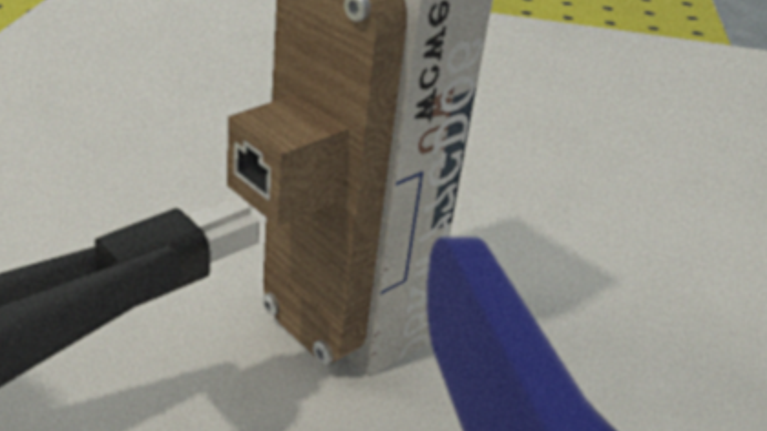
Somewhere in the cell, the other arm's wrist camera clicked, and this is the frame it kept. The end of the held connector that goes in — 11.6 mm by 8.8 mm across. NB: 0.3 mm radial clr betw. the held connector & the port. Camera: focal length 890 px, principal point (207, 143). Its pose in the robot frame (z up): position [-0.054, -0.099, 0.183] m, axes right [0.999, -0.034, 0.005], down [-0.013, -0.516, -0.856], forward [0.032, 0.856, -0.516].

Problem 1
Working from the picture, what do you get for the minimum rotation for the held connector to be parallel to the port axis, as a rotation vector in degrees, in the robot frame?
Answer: [-1, 2, 3]
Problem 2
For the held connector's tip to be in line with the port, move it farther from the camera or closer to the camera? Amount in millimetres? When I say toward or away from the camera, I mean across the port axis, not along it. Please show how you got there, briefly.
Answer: Leading end at (246, 220), port at (252, 170)
Gap along the axis ≈ 1.5 mm
Pushed straight in, it lands at (251, 218)
Its miss has a component of 18.2 px farther from the camera
Scale that way ≈ 2.1 px/mm
Offset = 18.2 / 2.1 = 8.7 mm
Final answer: 8.7 mm closer
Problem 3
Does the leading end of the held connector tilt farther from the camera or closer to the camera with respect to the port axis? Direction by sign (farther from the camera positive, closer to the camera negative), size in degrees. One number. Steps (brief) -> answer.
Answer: Leading end at (246, 220)
10 mm back along its center line: (211, 234)
If it were straight, that would be at (212, 234)
The difference has a component of 1.1 px farther from the camera
At about 1.91 px/mm, that's 1.1 / 1.91 = 0.6 mm
Its tail end leans asin(0.6 / 10) = 3° that way, so its leading end points closer to the camera
Final answer: -3
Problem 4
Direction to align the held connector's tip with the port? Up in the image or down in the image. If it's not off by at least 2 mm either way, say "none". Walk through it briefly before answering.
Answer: Leading end at (246, 220), port at (252, 170)
Gap along the axis ≈ 1.5 mm
Pushed straight in, it lands at (251, 218)
Its miss has a component of 43.7 px down in the image
Scale that way ≈ 4.17 px/mm
Offset = 43.7 / 4.17 = 10.5 mm
Final answer: Up
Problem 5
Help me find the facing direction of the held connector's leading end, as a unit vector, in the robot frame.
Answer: [0.87, 0.49, 0.03]
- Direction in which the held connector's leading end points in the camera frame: [0.85, -0.29, 0.43]
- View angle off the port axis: 59 degrees
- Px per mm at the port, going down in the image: 4.2
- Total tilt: 3 degrees
